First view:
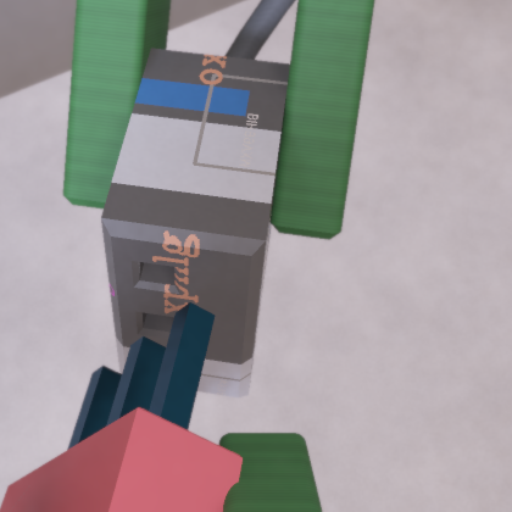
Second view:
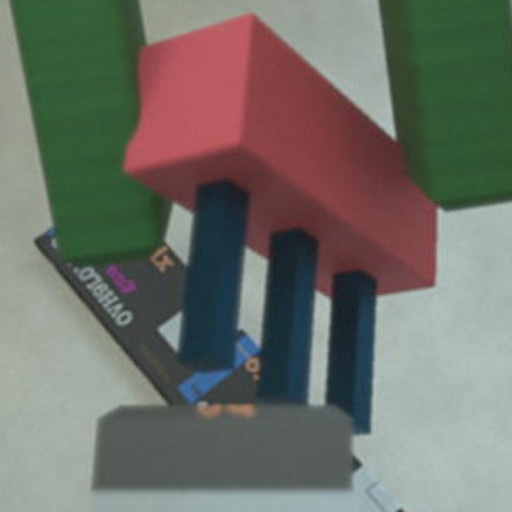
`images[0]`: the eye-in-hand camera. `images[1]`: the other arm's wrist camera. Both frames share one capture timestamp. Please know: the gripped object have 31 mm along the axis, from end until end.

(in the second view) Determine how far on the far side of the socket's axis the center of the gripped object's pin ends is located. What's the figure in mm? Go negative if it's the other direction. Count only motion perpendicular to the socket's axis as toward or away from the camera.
-3.1

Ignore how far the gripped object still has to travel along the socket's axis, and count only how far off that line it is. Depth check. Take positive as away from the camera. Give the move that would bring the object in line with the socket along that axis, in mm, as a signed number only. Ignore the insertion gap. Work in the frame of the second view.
+3.1

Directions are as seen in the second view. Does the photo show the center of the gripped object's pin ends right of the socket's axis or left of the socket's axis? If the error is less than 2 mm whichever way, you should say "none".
none

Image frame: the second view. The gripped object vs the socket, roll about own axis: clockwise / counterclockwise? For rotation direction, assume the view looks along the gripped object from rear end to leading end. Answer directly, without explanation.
clockwise

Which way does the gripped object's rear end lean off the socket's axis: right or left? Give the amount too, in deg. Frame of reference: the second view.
right, 3.0°

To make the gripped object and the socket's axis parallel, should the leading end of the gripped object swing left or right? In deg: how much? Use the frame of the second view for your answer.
right, 3.0°

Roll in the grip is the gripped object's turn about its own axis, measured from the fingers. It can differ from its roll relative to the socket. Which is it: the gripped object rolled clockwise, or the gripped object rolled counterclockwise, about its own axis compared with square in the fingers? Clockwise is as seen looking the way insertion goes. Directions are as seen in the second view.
clockwise
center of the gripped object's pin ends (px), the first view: (148, 346)
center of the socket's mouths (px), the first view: (158, 326)
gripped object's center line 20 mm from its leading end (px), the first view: (106, 495)
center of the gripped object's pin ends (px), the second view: (282, 401)
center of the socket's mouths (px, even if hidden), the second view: (280, 460)
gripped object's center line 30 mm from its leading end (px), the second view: (303, 122)
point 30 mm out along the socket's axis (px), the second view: (286, 177)
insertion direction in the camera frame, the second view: [0.00, 0.92, -0.39]
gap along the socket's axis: 4.9 mm
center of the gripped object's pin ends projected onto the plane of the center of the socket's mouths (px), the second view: (281, 452)
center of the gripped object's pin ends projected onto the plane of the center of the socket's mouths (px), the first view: (155, 314)
